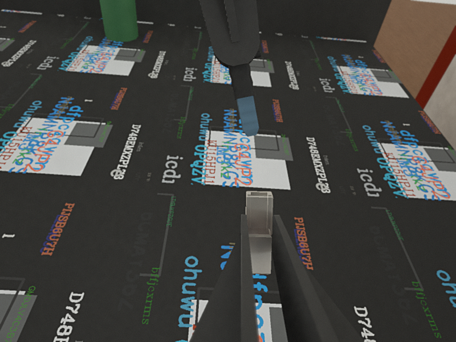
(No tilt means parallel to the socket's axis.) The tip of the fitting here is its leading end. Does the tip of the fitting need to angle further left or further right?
Further left

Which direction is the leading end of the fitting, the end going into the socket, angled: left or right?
right

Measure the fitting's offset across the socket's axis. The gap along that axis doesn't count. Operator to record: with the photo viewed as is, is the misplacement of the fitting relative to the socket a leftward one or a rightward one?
Leftward
